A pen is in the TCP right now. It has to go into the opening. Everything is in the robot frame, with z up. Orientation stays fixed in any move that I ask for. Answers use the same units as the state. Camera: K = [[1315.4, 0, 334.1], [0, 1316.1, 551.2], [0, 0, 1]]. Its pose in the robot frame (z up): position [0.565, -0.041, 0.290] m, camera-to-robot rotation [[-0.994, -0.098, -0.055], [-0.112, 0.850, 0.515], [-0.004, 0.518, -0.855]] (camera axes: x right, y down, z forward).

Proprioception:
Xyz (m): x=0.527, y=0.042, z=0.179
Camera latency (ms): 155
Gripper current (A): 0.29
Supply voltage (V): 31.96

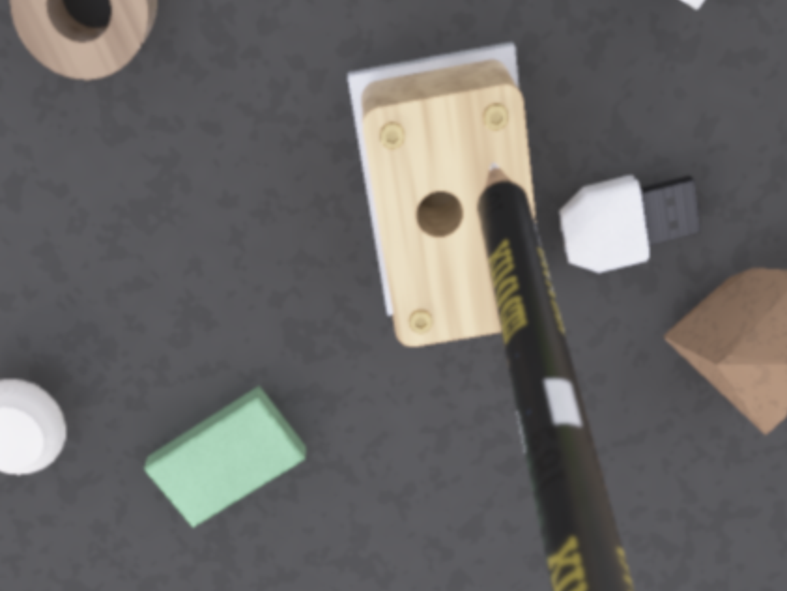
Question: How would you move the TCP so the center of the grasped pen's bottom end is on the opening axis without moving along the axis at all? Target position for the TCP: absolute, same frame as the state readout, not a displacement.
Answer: x=0.534, y=0.057, z=0.179

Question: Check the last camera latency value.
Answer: 155 ms

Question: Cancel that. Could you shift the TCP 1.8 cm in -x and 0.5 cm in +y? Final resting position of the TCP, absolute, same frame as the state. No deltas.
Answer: x=0.509, y=0.047, z=0.179
